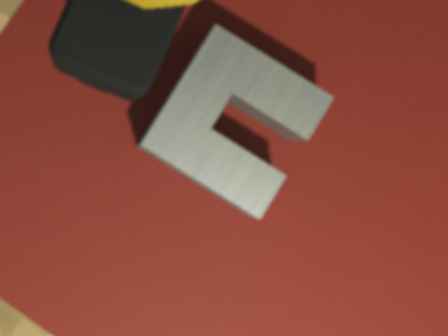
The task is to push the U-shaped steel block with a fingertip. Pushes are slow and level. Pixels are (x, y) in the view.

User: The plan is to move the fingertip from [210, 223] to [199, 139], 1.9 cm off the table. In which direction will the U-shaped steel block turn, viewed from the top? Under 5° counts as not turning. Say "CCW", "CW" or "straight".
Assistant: CW
